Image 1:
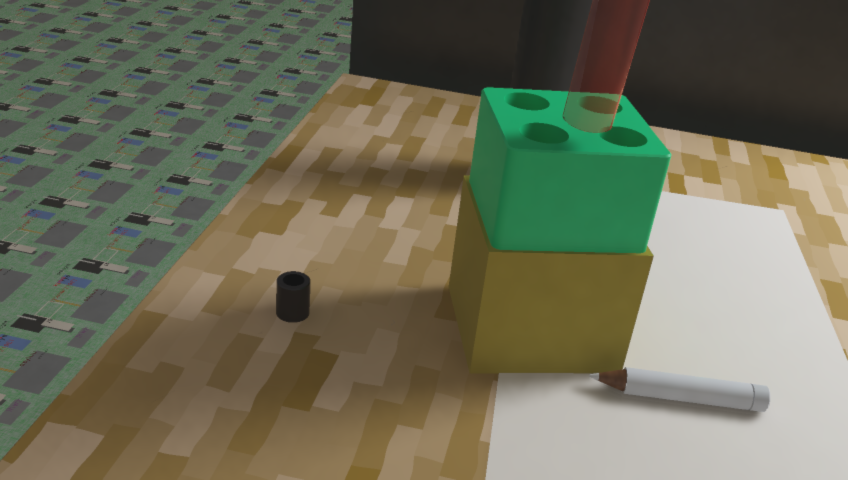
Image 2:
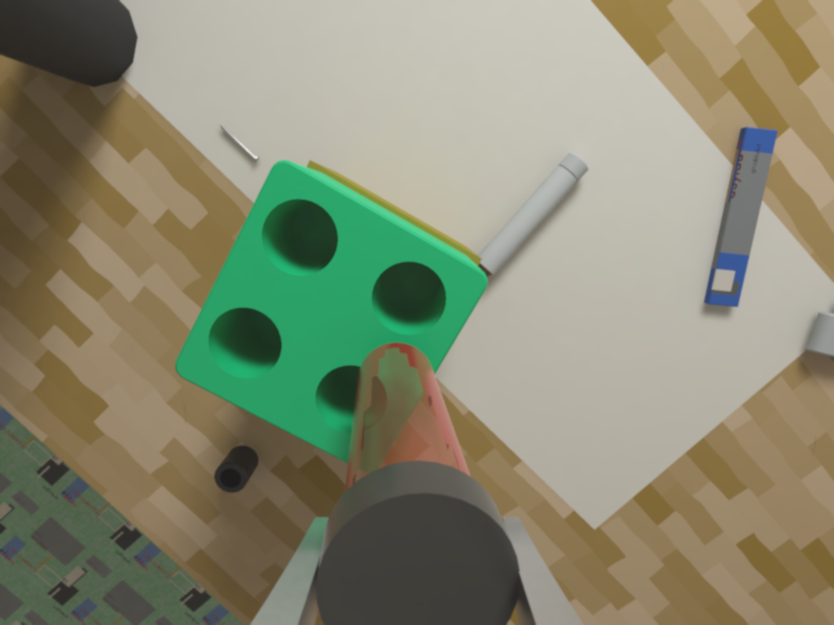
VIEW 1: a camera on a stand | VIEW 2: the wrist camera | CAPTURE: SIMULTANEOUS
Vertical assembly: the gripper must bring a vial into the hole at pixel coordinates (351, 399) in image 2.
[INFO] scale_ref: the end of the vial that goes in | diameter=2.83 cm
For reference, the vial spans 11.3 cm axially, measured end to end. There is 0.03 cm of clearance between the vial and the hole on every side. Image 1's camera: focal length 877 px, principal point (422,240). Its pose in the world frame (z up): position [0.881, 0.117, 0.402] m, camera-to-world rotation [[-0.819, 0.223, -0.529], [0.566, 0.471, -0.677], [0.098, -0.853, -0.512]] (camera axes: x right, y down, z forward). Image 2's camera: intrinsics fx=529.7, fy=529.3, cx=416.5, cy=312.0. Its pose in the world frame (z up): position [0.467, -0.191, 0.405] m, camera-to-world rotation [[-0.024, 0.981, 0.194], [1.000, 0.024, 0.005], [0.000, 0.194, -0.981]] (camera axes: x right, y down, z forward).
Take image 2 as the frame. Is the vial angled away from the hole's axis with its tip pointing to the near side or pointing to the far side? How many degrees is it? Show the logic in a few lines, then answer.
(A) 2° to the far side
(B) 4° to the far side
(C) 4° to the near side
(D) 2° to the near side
Tip at (395,378)
50 mm back along its center line: (402,432)
If it were straight, that would be at (389,434)
The difference has a component of 4.5 px to the near side
At about 3.32 px/mm, that's 4.5 / 3.32 = 1.4 mm
Its back end leans asin(1.4 / 50) = 2° that way, so its tip points to the far side
Answer: A
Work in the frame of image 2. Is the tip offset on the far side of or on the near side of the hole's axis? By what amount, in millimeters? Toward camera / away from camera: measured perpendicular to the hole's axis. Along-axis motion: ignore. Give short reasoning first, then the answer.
Image 2: tip at (395,378), hole at (351,399)
Image 1: tip at (586,122), hole at (544,132)
Let g be the gap along the axis, d the offset away from image 2's camera, and s the offset to the right in image 2
s ≈ 14.9 mm
In image 2 it looks -12.5 mm out along the axis: 0.37 g + 0.93 d - 0.09 s = -12.5
In image 1 it looks 9.8 mm out along the axis: 0.92 g - 0.21 d - 0.32 s = 9.8
Solving: g = 12.0 mm, d = -16.8 mm
Answer: near side, 16.8 mm
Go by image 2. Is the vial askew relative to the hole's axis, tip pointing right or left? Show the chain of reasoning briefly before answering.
Tip at (395,378)
50 mm back along its center line: (402,432)
If it were straight, that would be at (389,434)
The difference has a component of 12.2 px right
At about 3.54 px/mm, that's 12.2 / 3.54 = 3.4 mm
Its back end leans asin(3.4 / 50) = 4° that way, so its tip points left
Answer: left
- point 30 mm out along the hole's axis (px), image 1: (553,83)
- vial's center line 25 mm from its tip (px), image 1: (598,81)
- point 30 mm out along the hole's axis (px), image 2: (340,430)
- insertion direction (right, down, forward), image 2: [0.00, -0.19, 0.98]
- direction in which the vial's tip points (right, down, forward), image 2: [-0.07, -0.18, 0.98]
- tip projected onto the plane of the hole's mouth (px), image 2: (397,369)
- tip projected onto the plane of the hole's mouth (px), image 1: (582,141)
